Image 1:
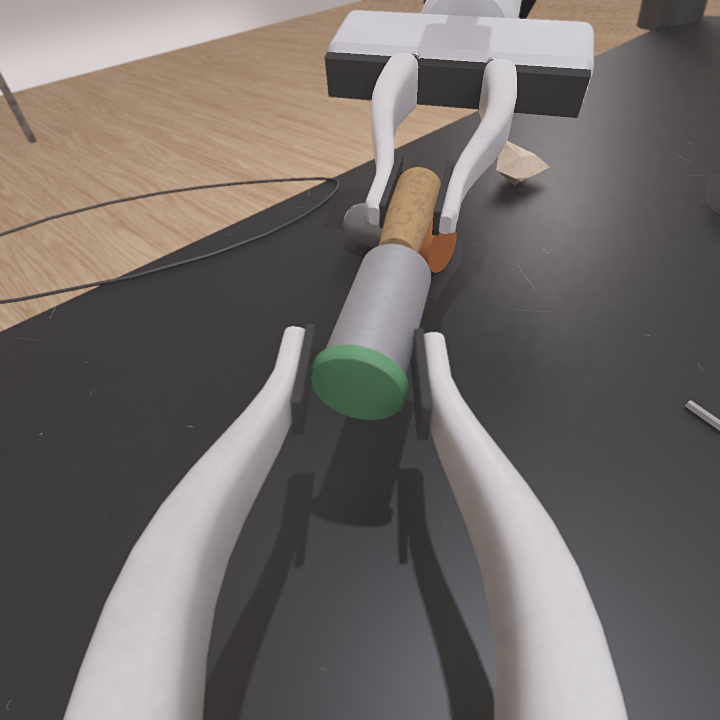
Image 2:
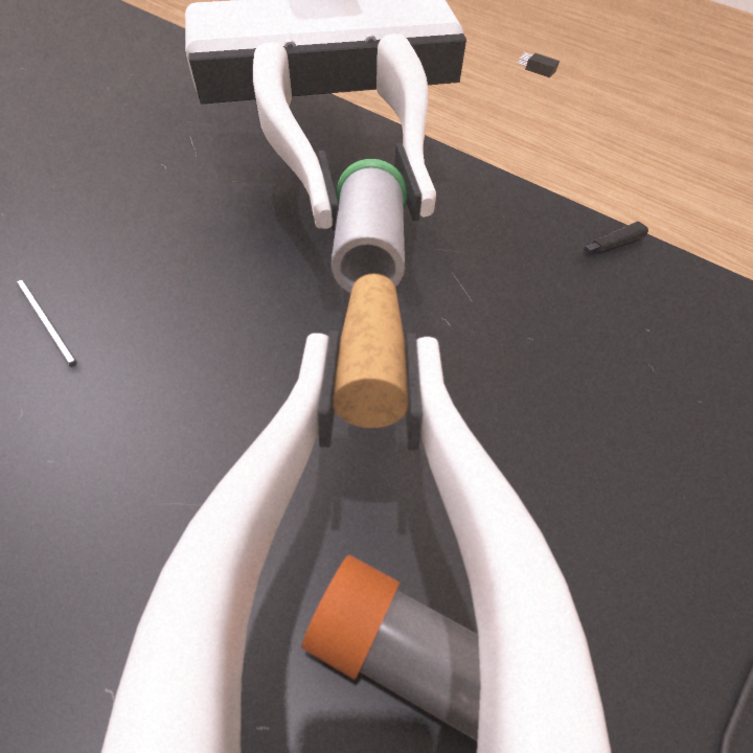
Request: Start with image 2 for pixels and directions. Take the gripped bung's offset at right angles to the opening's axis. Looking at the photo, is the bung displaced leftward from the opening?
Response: No

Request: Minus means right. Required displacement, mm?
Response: 2.1 mm

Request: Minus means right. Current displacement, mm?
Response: -2.1 mm

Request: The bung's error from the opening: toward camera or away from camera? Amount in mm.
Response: Away from camera, 0.7 mm.

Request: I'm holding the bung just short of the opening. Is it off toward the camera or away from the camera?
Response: It's off away from the camera.
